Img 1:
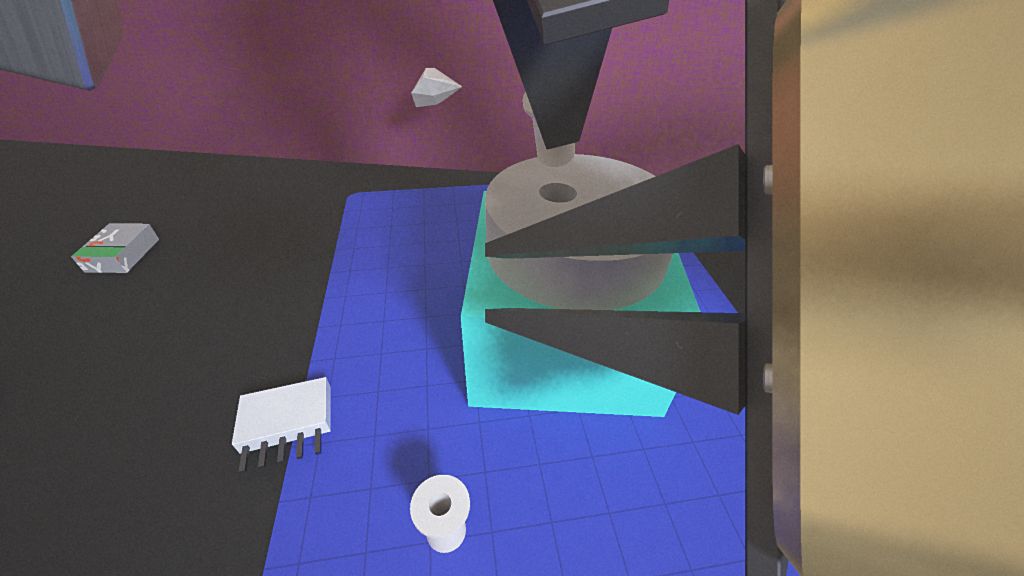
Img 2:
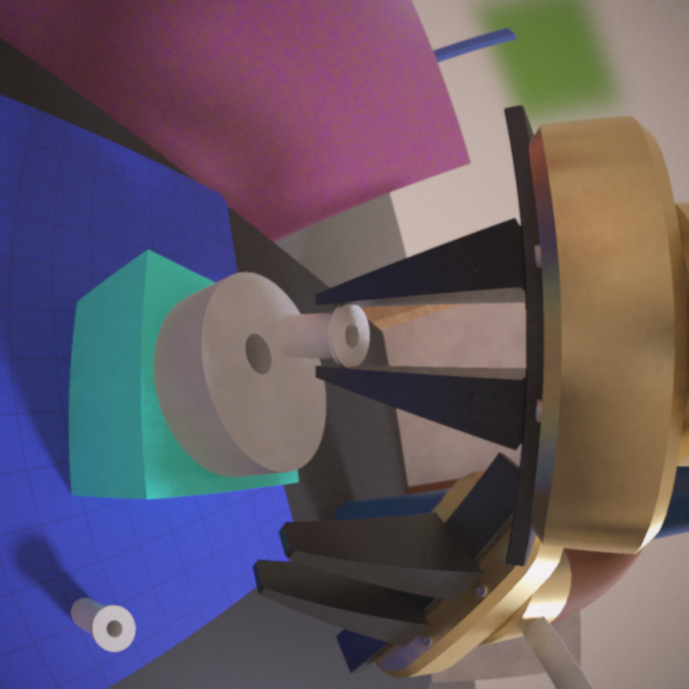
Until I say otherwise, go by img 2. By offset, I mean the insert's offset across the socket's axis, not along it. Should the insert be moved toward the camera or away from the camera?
away from the camera
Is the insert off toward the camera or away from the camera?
toward the camera
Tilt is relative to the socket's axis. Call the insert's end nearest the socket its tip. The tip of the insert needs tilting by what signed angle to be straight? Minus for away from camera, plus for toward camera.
+16°
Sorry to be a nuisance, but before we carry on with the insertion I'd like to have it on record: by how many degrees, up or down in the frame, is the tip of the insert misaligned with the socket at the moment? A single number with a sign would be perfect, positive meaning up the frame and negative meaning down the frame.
+13°
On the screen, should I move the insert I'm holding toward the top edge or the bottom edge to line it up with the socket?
bottom
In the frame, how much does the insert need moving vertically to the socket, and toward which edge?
3 mm, toward the bottom edge
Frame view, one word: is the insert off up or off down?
up
